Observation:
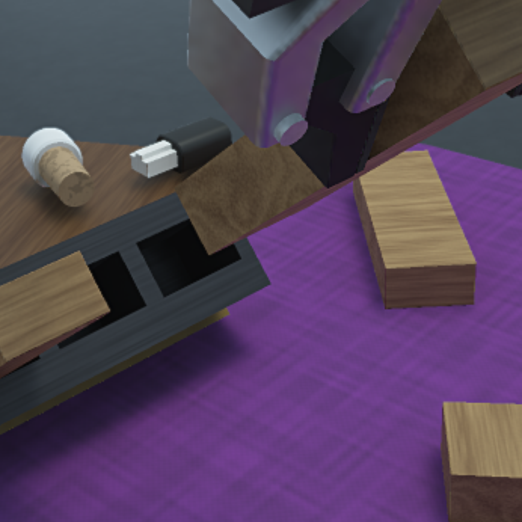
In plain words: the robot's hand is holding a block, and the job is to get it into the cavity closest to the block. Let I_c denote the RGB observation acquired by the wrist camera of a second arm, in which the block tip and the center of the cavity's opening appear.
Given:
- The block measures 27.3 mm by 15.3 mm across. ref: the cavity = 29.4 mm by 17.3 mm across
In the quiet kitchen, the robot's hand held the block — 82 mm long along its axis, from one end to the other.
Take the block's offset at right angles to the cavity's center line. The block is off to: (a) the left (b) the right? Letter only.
b

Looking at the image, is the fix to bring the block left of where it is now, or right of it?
The fix is to bring it left.
